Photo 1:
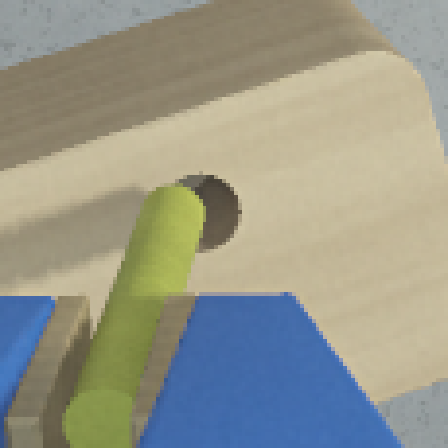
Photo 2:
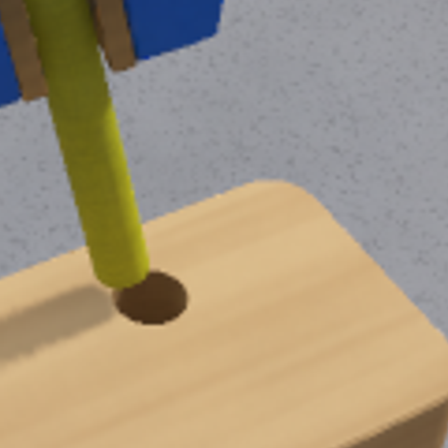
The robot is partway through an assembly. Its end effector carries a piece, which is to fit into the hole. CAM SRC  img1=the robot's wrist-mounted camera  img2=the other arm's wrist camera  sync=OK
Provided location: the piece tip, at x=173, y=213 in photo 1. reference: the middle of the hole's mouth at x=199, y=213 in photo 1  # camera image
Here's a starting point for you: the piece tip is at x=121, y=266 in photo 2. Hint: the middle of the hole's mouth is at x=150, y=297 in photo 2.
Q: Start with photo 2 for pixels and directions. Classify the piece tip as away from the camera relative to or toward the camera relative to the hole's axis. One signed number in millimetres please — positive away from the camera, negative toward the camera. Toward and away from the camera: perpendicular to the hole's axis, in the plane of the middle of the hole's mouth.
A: 0.4
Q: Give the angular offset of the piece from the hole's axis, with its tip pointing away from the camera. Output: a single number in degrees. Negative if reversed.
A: 5
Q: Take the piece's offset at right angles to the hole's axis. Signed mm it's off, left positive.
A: 3.1 mm
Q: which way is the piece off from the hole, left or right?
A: left
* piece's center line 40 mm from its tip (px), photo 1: x=111, y=404
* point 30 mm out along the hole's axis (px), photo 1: x=249, y=335
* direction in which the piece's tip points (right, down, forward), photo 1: [-0.04, -0.37, 0.93]
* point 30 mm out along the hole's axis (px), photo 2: x=170, y=67
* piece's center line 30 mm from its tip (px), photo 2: x=66, y=49
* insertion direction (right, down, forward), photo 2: [0.01, 0.62, 0.78]
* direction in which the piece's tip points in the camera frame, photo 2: [0.23, 0.56, 0.79]
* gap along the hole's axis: 3.6 mm
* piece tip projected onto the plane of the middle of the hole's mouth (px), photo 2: x=120, y=291
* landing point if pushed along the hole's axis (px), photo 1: x=168, y=201
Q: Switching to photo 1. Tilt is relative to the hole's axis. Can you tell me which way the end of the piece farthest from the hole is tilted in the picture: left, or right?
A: Left
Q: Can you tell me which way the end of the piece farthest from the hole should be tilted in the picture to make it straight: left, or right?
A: Right
